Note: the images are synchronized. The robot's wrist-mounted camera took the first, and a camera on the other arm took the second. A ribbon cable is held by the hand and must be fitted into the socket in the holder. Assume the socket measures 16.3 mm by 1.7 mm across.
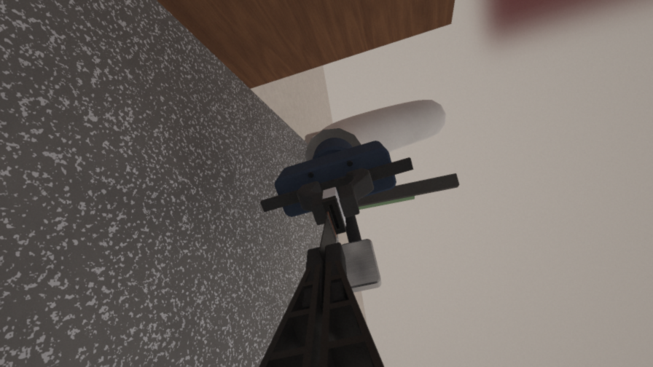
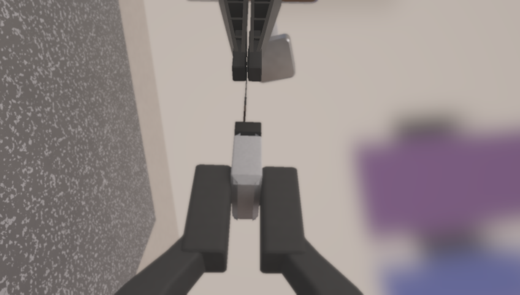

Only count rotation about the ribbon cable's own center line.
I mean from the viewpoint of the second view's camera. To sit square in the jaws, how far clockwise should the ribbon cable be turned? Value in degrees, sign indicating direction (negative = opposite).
-4
